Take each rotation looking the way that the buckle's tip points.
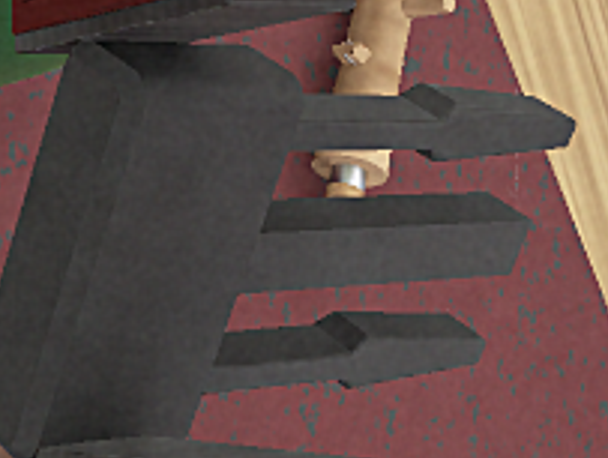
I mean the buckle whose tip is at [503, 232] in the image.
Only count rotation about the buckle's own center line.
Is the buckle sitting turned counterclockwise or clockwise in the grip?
Clockwise
